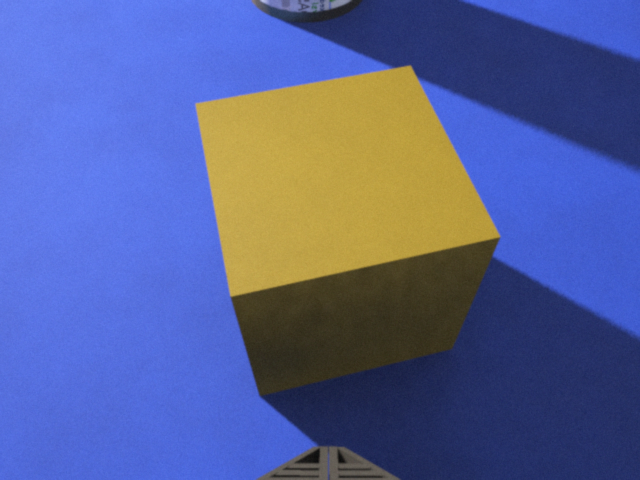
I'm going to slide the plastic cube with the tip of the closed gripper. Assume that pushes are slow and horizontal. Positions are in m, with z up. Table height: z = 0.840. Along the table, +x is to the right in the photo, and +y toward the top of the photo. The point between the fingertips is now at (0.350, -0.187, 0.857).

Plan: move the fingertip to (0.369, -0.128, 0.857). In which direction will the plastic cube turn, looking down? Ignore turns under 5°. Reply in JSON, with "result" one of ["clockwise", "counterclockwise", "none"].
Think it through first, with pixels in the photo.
The push goes from (328, 462) to (396, 239).
In the photo, it goes mostly up.
The center of mass is at (333, 235). Projected to the push's height, it's at (332, 255).
The push's line passes right of the center of mass.
Pushing up, right of the center of mass, turns it counterclockwise.
Answer: {"result": "counterclockwise"}

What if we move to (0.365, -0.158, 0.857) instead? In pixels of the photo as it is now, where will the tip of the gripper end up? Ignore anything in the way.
(390, 338)

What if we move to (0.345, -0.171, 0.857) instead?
(307, 390)

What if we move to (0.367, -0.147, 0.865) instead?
(394, 284)
